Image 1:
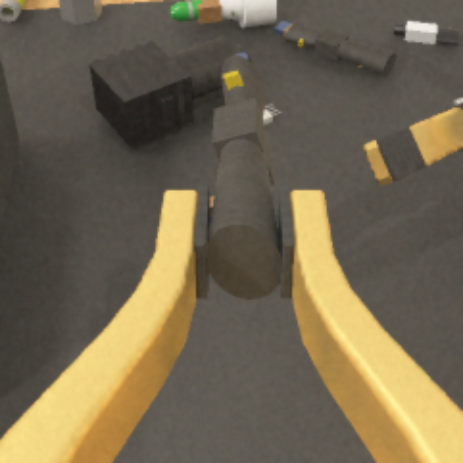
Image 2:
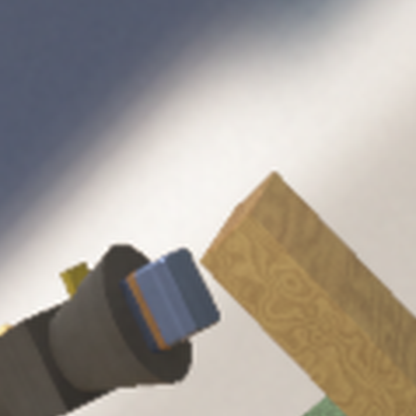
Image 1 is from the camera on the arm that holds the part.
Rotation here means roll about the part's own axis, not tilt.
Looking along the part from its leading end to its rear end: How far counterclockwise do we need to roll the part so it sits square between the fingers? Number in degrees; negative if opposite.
17.5
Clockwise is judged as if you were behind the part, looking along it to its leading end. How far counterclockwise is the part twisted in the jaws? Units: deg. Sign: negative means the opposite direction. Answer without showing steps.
17.5
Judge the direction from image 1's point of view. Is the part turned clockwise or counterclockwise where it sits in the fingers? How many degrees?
Counterclockwise, 17.5 degrees
